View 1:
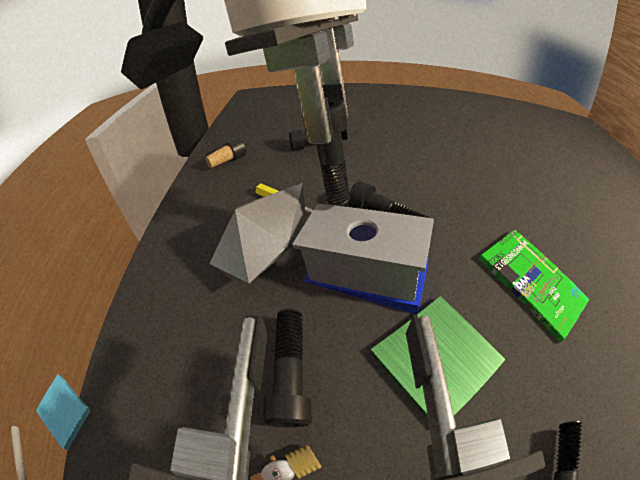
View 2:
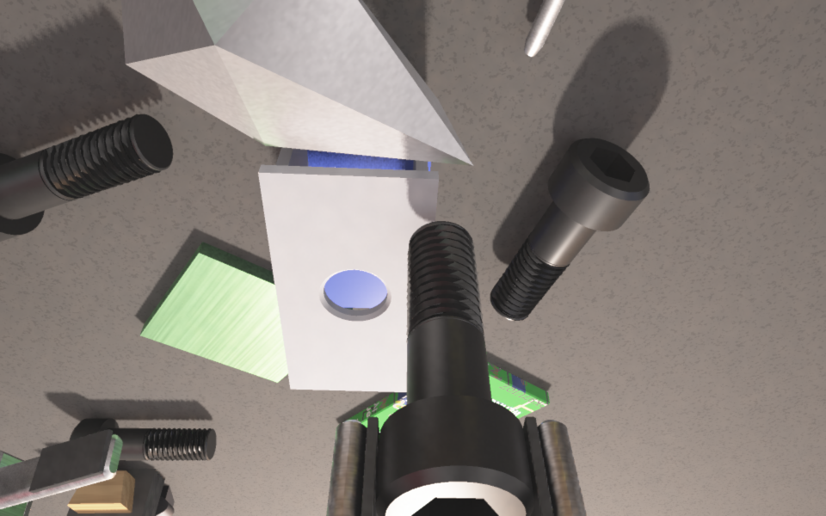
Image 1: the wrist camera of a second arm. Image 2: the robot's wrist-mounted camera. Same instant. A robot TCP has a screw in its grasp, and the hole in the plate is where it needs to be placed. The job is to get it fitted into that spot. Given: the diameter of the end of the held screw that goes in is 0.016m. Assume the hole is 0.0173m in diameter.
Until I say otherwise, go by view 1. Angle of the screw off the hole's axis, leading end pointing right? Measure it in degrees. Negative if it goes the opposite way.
0
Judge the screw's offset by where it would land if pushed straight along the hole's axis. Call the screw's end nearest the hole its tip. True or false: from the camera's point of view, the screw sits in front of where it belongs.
False
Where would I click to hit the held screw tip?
x=338, y=199
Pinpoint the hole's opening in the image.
x=362, y=230
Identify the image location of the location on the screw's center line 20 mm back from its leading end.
x=334, y=174
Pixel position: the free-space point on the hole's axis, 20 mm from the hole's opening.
x=360, y=204
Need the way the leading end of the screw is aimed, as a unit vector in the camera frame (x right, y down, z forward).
[0.16, 0.71, 0.68]
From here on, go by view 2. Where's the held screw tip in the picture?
x=440, y=245
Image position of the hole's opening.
x=355, y=296
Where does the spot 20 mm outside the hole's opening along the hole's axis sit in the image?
x=349, y=353
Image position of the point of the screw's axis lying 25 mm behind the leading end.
x=444, y=322
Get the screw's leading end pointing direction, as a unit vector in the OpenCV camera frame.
[0.00, -0.65, 0.76]
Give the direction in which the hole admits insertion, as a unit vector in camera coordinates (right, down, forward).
[0.00, -0.65, 0.76]
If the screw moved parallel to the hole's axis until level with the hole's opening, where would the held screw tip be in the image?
x=439, y=232
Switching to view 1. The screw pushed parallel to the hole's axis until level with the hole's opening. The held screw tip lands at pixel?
x=339, y=204
